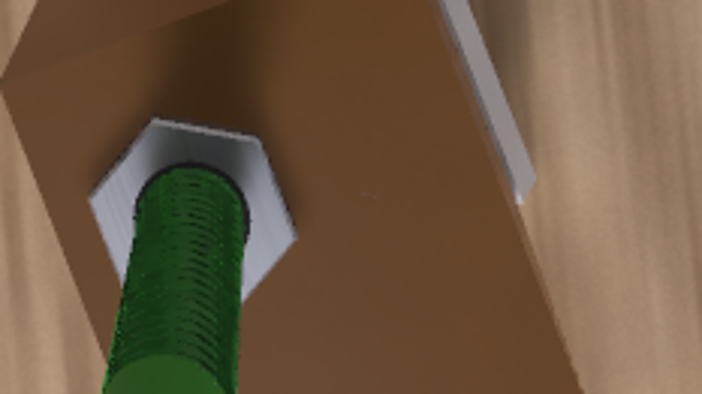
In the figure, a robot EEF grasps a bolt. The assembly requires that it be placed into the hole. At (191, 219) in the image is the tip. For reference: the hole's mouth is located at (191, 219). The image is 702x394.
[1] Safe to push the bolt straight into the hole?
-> Yes. It's lined up and straight, so push it straight in.

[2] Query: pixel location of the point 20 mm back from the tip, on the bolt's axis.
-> (180, 308)

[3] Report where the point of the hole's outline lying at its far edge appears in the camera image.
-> (185, 277)

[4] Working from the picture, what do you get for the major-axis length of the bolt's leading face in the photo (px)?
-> 107 px

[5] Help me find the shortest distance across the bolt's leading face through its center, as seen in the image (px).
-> 102 px

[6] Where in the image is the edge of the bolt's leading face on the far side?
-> (186, 271)

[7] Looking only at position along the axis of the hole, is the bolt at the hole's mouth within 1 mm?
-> Yes

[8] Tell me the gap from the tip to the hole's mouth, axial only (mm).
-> 0.2 mm

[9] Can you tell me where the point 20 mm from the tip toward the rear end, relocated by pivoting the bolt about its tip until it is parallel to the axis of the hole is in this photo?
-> (181, 311)

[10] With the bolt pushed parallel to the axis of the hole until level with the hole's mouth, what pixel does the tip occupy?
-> (191, 218)
